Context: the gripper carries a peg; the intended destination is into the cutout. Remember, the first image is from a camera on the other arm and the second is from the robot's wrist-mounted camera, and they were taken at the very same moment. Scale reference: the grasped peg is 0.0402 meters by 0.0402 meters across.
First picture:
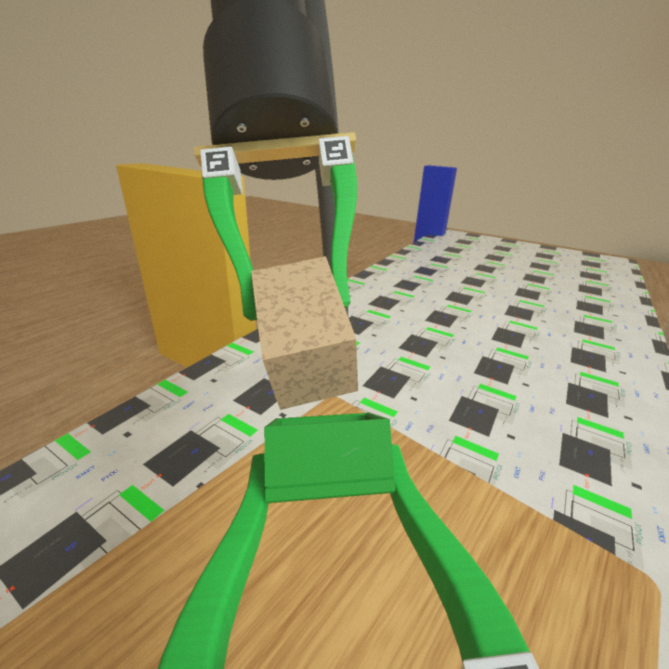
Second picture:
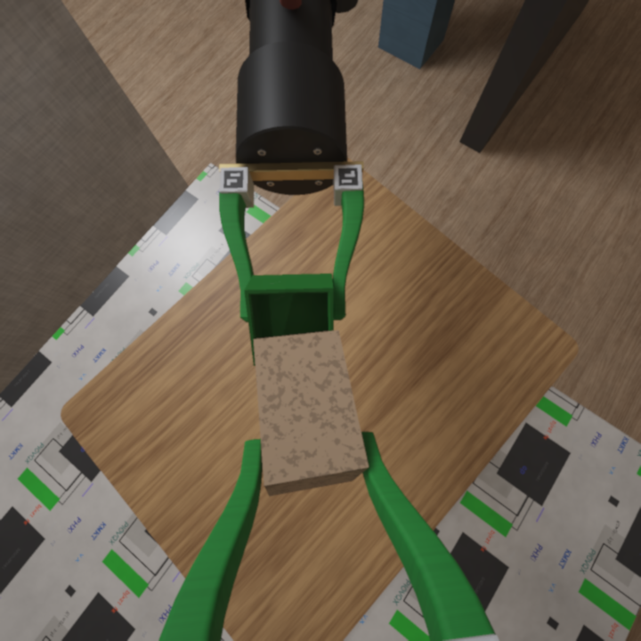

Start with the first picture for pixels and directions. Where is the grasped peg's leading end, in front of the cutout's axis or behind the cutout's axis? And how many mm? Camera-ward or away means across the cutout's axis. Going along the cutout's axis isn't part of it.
5.1 mm behind
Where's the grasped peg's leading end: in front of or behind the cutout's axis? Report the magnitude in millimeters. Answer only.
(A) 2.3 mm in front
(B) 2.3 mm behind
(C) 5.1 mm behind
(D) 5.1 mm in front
C
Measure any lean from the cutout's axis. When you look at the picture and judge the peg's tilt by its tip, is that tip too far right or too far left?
The tip is too far right.
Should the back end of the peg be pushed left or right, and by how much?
Right, 9°
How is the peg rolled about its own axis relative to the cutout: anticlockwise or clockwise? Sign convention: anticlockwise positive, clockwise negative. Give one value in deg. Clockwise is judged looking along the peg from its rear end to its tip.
-3
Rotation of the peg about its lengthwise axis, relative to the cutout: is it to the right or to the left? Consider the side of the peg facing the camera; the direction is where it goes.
left
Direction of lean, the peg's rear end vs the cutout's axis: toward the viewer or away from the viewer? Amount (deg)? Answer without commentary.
34° away
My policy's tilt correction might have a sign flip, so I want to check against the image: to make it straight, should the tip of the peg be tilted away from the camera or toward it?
The tip should be tilted away from the camera.
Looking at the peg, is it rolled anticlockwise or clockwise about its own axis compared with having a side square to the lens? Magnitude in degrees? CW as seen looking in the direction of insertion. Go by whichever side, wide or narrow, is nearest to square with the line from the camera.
2° anticlockwise
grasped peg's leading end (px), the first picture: (315, 377)
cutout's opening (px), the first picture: (325, 418)
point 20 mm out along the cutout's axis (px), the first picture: (323, 372)
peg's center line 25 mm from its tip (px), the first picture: (305, 338)
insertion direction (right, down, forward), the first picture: [0.06, 0.98, -0.17]
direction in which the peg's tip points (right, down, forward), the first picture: [0.24, 0.70, -0.67]
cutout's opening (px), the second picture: (291, 328)
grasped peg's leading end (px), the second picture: (296, 353)
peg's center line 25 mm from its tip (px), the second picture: (302, 400)
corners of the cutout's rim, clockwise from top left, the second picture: (250, 295), (327, 293), (329, 359), (258, 361)
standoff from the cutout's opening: 18.4 mm
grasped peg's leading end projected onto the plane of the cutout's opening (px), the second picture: (298, 336)
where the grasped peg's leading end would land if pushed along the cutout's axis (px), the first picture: (317, 418)
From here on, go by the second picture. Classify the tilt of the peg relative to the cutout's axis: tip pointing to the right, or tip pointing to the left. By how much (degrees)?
14° left
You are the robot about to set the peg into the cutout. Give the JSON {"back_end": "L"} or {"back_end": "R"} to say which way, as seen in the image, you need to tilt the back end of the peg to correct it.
{"back_end": "L"}
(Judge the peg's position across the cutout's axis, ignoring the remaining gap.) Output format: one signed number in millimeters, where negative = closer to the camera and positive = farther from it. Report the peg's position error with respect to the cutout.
4.4
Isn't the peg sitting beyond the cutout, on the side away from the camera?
Yes
